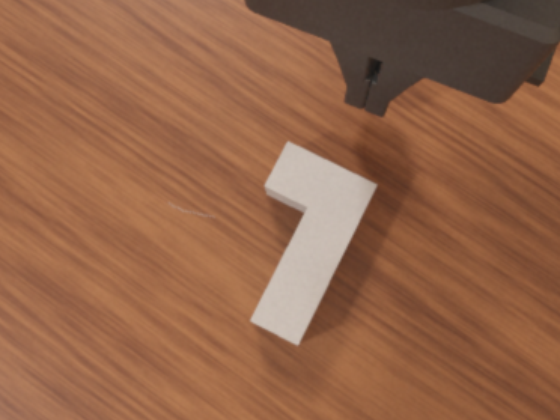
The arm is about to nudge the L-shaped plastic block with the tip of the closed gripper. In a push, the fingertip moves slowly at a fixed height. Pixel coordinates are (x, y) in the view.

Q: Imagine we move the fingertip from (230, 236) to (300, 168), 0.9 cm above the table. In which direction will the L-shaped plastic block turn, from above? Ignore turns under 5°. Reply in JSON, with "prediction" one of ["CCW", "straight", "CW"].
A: {"prediction": "CW"}
